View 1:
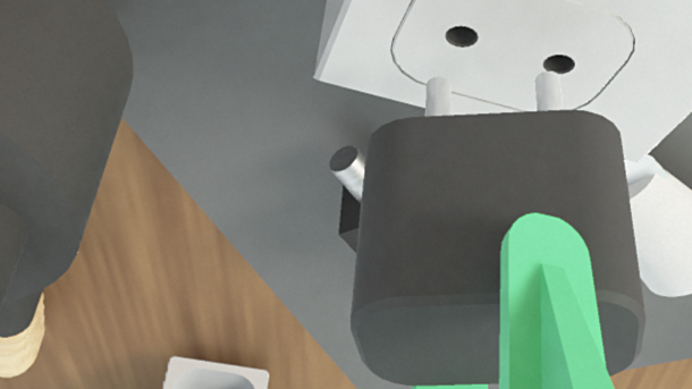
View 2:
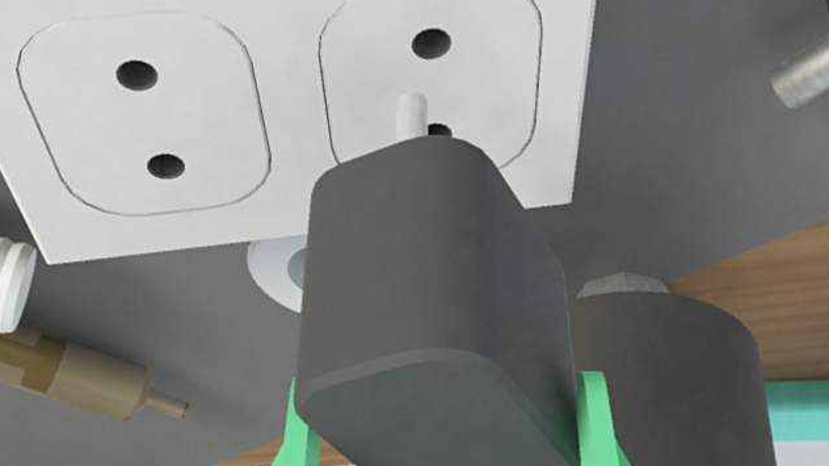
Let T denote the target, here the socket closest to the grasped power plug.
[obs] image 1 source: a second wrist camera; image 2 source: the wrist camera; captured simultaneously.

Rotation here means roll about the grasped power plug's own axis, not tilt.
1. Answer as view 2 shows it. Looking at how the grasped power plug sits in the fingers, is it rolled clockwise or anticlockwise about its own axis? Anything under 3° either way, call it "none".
anticlockwise

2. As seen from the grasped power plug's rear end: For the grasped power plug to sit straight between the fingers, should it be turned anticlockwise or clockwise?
clockwise

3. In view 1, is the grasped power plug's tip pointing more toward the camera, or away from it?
away
